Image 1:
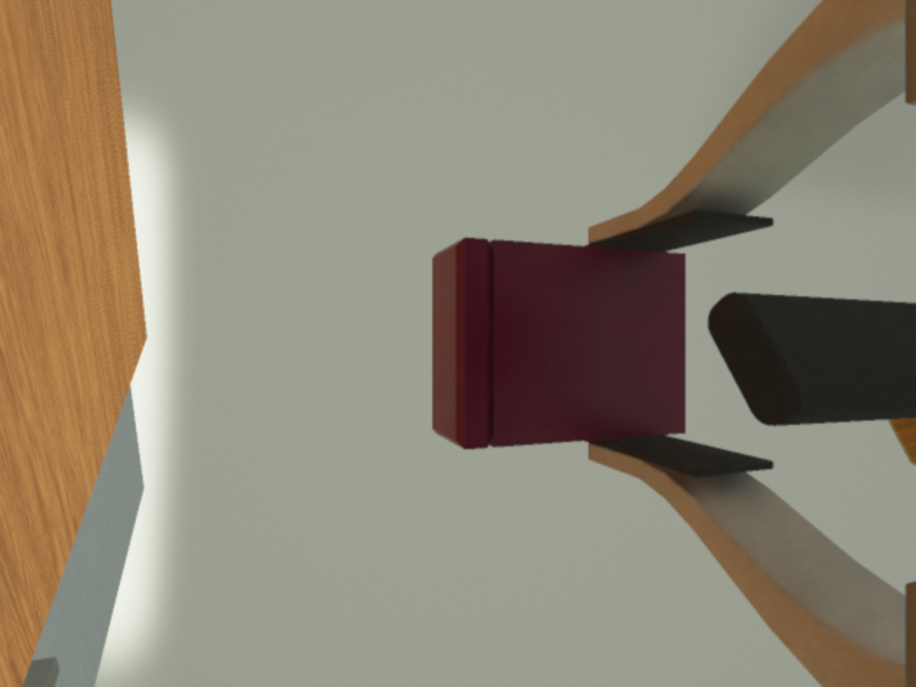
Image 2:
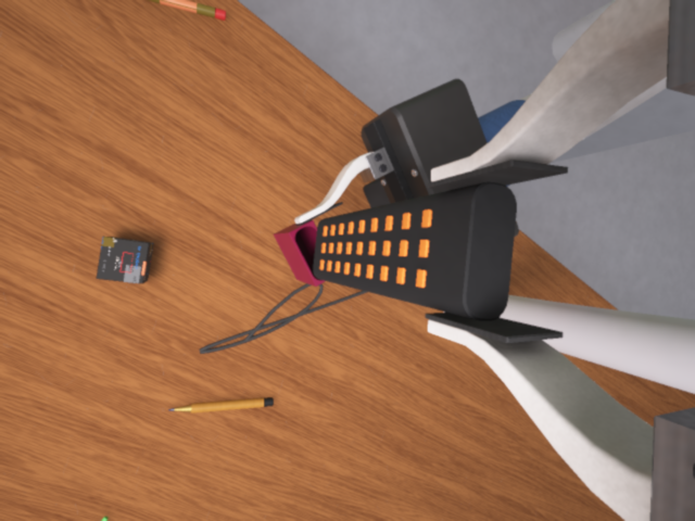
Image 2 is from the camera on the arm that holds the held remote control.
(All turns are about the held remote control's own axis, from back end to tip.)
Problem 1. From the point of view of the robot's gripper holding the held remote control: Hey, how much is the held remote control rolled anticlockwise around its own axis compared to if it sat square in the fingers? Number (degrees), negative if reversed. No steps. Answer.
-5

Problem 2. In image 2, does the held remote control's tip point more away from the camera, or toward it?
away
